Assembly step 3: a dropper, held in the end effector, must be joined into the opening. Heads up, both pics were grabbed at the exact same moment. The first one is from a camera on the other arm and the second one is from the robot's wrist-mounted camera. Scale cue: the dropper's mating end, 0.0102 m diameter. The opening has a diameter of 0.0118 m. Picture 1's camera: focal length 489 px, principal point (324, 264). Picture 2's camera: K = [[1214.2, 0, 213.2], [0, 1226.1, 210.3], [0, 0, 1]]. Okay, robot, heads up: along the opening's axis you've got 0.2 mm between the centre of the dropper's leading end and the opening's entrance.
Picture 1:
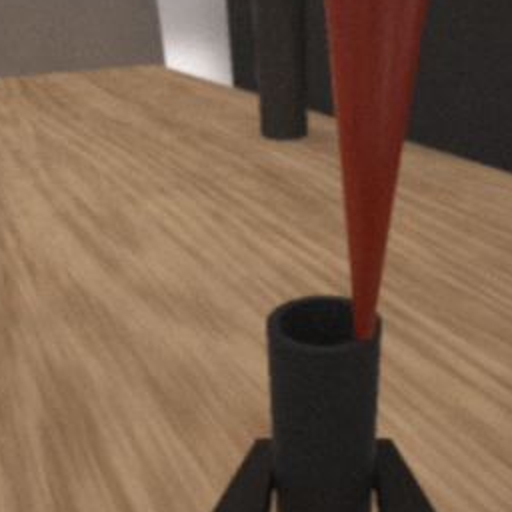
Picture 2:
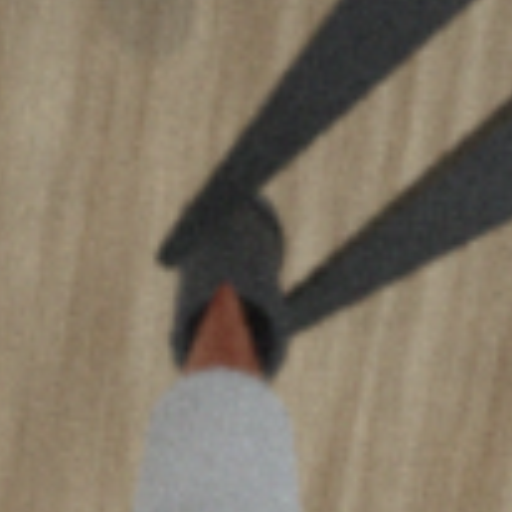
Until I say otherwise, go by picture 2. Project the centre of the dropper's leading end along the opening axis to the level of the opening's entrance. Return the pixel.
(225, 292)
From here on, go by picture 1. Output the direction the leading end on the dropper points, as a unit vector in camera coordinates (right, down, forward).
[0.00, 0.93, 0.37]
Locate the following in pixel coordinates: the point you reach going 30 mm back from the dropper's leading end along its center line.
(373, 63)
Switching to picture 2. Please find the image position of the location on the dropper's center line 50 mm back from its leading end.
(217, 488)
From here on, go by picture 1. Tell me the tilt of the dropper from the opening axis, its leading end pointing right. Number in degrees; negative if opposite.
0
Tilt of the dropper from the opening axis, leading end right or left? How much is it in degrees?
0 deg
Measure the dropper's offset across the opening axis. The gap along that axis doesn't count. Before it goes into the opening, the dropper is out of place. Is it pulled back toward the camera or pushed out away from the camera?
Pulled back
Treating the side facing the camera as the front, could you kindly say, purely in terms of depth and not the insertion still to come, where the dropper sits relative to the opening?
In front of it
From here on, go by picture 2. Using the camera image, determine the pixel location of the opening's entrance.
(229, 341)
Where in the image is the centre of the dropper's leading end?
(225, 292)
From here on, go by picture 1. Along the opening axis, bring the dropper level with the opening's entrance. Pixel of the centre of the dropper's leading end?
(363, 337)
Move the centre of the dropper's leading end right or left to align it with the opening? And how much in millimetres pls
Left, 4.9 mm
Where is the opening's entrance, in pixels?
(324, 320)
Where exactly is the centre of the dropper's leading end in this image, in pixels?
(363, 336)
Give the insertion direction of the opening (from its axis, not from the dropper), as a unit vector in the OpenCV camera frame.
[0.00, 0.92, 0.39]
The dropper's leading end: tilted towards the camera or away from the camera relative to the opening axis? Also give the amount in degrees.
Towards, 1 deg
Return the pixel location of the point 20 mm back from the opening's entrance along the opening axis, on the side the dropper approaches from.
(324, 162)
